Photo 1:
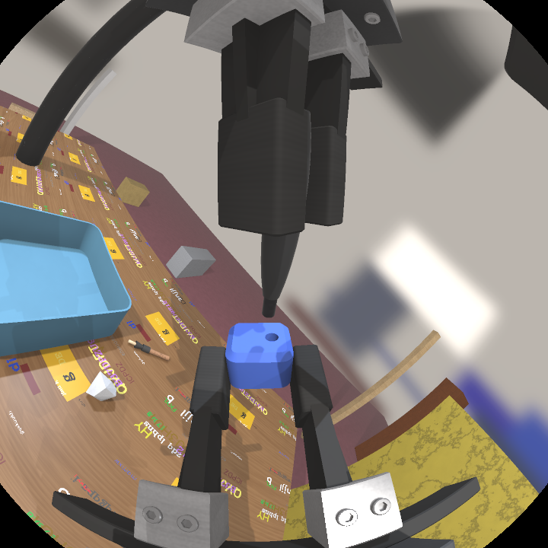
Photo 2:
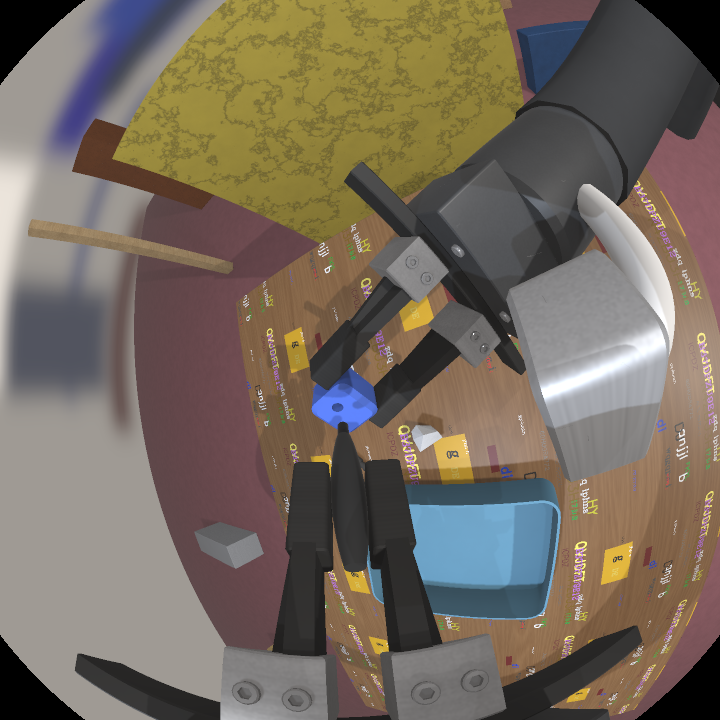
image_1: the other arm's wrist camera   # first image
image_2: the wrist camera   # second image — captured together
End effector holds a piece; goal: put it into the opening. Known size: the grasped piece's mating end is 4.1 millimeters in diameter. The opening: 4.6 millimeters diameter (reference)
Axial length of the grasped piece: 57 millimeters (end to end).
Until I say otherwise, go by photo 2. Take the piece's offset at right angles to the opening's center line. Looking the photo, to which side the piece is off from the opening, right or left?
Right
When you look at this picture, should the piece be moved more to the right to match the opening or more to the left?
left
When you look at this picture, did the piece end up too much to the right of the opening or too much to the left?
right
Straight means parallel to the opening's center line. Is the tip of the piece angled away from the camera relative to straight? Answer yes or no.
yes
